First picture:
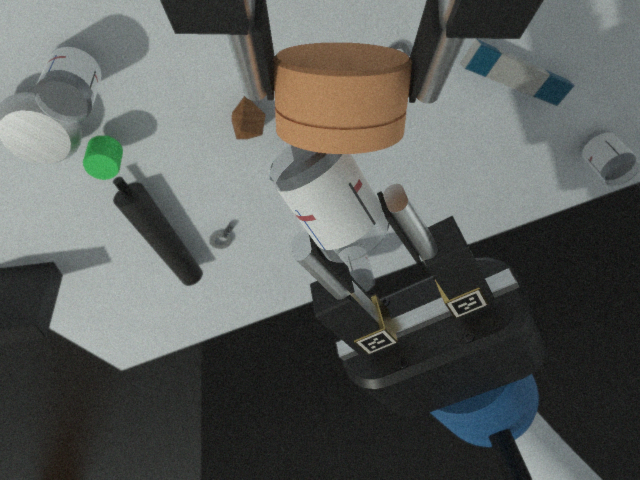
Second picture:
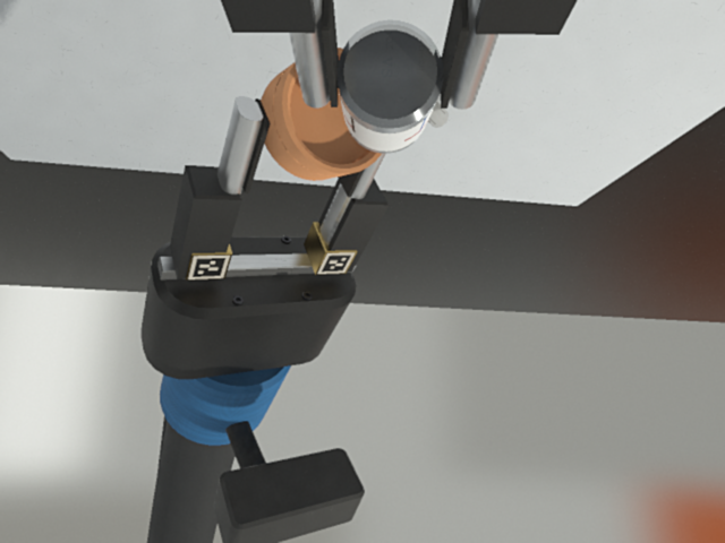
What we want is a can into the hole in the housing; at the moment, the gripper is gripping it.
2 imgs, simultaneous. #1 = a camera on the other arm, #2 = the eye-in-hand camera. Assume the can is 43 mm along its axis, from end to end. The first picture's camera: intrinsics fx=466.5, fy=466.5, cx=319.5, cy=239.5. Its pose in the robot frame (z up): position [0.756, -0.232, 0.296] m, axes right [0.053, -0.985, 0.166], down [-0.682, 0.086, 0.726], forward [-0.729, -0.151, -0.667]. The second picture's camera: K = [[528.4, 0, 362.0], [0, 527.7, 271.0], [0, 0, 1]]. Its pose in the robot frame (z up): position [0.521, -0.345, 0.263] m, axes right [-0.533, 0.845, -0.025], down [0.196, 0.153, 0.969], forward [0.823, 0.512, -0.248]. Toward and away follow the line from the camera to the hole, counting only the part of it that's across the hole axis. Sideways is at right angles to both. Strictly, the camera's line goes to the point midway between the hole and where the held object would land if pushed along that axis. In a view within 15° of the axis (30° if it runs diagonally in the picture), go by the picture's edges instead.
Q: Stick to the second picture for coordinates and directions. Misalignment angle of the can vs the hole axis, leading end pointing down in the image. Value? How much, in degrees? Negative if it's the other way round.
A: 13
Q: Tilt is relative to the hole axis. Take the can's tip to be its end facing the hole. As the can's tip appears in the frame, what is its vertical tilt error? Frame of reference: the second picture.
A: Tip tilted down
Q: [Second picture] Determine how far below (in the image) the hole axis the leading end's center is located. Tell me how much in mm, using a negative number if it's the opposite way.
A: 6
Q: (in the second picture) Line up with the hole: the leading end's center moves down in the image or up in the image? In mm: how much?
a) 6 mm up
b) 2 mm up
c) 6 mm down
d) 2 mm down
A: a
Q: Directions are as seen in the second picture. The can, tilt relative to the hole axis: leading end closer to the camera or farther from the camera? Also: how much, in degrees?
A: Farther, 29°
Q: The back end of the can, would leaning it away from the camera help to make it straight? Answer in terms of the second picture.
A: Yes
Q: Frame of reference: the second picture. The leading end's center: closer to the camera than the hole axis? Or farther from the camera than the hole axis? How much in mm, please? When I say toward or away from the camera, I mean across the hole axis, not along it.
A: Farther, 12 mm
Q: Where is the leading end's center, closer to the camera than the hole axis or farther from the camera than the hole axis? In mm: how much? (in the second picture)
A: Farther, 12 mm
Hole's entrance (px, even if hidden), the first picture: (339, 129)
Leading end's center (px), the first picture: (299, 150)
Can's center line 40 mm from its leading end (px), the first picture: (354, 233)
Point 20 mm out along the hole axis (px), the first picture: (337, 182)
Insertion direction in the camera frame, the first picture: [0.01, -0.84, -0.55]
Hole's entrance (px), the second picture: (340, 111)
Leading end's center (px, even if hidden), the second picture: (385, 112)
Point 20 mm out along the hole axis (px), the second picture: (370, 97)
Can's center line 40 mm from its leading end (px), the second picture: (390, 75)
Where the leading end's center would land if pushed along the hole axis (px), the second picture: (373, 117)
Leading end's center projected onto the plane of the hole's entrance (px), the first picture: (299, 129)
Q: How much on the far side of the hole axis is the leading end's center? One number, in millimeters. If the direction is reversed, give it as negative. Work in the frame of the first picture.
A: 0
